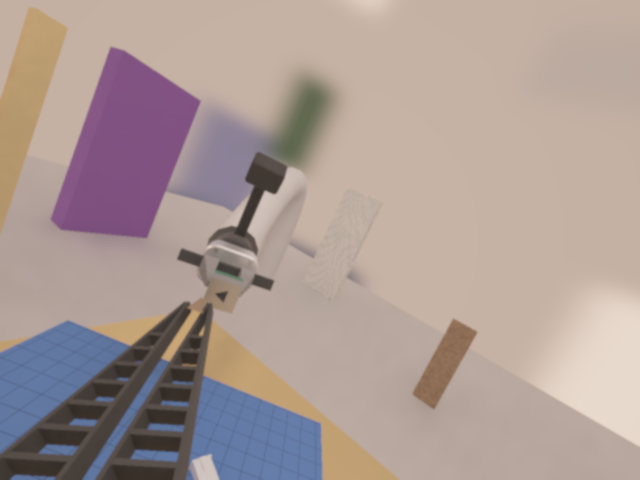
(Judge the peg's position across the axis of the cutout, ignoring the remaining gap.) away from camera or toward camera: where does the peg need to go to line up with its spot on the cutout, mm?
toward camera, 6.7 mm
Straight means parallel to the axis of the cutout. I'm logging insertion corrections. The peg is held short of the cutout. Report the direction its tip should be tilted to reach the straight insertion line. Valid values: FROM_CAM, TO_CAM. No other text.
TO_CAM
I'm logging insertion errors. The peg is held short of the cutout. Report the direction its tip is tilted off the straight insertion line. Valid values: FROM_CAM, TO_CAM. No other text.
FROM_CAM
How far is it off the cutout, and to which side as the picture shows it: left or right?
11.7 mm to the left
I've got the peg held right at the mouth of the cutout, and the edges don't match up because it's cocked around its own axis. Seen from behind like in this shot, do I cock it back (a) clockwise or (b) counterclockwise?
a
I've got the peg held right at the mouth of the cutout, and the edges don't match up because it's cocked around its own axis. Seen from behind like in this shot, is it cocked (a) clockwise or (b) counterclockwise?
b
